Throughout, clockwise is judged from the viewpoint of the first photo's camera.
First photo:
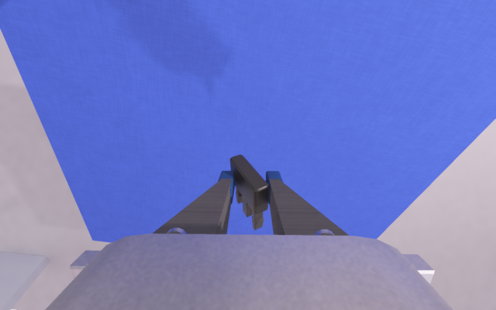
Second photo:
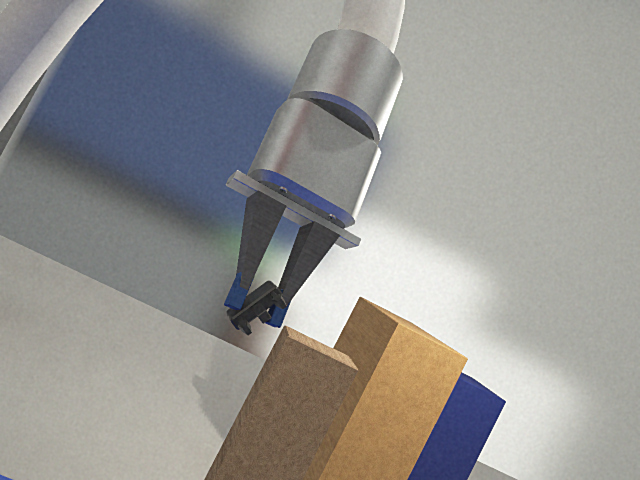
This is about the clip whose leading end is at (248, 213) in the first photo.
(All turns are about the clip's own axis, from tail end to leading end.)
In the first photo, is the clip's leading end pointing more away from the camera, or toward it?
away
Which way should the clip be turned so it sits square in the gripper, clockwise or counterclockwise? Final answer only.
clockwise
